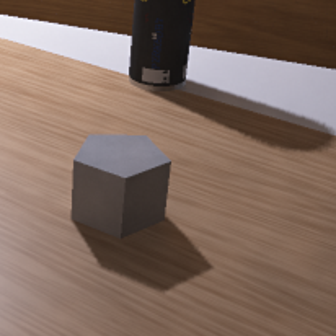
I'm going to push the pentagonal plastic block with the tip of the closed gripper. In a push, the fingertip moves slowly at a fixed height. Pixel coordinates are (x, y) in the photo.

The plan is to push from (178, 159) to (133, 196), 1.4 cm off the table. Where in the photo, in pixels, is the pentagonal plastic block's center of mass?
(118, 183)

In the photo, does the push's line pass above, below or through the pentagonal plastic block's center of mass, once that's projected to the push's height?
Below it

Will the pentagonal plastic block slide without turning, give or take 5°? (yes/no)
no
